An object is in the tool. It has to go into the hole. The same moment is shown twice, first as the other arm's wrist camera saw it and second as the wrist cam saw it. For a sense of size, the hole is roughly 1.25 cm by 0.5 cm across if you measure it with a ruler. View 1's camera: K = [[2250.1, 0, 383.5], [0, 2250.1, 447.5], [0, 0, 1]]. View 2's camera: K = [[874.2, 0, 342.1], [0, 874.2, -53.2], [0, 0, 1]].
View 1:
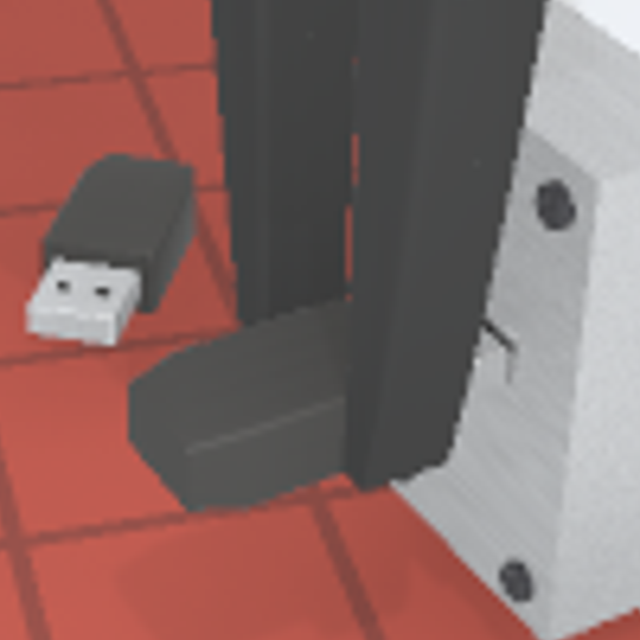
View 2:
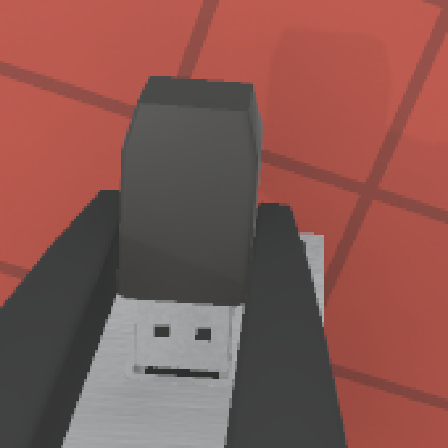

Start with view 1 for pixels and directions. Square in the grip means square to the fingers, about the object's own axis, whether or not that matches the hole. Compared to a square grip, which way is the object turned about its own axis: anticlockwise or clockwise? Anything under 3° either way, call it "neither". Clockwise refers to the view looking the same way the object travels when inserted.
neither
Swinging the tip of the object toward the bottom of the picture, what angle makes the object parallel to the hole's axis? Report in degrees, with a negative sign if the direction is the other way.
1
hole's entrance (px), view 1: [481, 335]
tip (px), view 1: [475, 337]
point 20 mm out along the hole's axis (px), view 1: [320, 388]
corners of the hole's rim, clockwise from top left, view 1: [451, 286], [516, 345], [512, 384], [448, 325]
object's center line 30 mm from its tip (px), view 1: [229, 422]
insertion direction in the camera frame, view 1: [0.85, -0.30, 0.44]
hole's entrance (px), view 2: [183, 362]
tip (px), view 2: [183, 357]
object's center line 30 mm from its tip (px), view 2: [194, 153]
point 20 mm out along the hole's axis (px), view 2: [191, 231]
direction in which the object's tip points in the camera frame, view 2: [-0.09, 0.96, 0.26]
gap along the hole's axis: 0.8 mm
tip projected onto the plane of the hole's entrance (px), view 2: [183, 362]
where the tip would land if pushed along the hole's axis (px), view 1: [481, 335]
